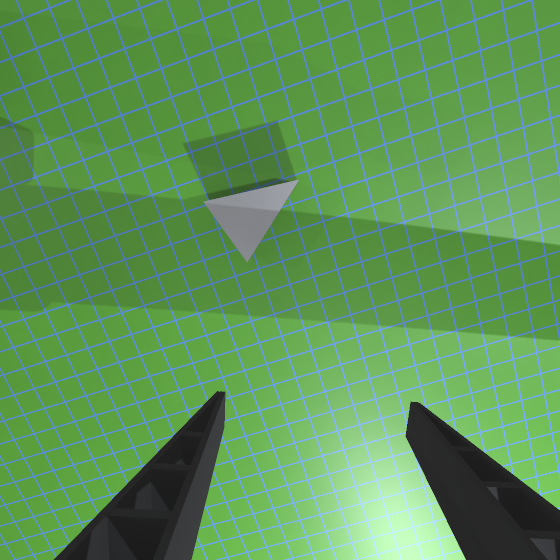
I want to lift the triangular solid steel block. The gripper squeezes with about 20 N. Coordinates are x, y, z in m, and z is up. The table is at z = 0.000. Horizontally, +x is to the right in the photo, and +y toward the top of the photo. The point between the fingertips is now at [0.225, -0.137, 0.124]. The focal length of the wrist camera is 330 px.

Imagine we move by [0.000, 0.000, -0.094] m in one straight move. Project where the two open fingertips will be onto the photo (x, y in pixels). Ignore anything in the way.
[251, 320] and [350, 325]

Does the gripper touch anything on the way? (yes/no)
no
